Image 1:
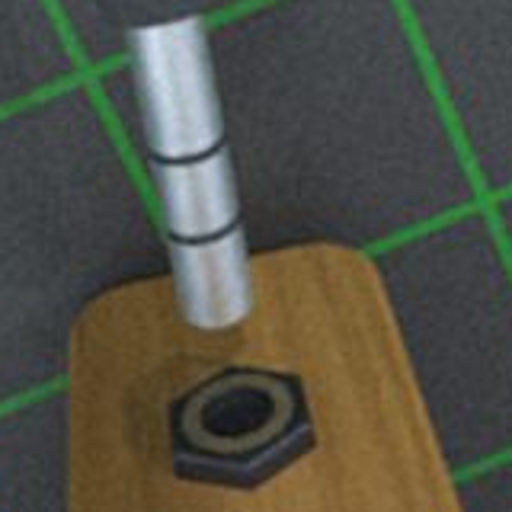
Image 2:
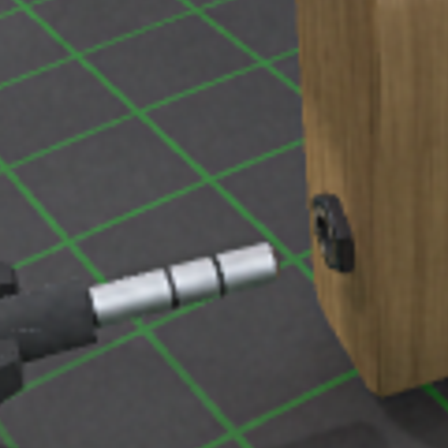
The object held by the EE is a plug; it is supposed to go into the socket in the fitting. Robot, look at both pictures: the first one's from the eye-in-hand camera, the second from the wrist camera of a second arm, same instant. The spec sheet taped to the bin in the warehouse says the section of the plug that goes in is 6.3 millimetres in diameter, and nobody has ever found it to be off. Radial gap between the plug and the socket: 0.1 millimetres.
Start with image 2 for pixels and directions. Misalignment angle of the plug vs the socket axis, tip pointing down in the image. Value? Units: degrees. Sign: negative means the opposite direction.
2
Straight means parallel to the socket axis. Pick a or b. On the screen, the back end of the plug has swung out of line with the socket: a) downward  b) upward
b
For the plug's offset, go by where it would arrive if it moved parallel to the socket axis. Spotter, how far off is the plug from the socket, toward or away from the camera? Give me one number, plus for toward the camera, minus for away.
-1.9 mm
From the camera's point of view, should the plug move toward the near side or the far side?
Toward the near side.
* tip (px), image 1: [219, 311]
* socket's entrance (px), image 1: [237, 412]
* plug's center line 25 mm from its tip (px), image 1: [169, 53]
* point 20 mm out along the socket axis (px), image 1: [192, 211]
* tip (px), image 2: [275, 261]
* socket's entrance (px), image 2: [325, 235]
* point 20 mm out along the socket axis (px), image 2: [202, 270]
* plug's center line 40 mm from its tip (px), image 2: [24, 327]
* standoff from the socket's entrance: 8.3 mm
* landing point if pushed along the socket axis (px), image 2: [325, 247]
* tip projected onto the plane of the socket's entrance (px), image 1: [237, 391]
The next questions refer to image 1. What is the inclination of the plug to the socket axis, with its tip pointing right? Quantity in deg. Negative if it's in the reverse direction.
-1
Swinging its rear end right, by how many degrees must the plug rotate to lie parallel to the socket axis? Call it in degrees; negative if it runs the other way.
-1
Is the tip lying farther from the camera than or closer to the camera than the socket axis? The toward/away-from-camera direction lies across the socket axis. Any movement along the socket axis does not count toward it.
farther
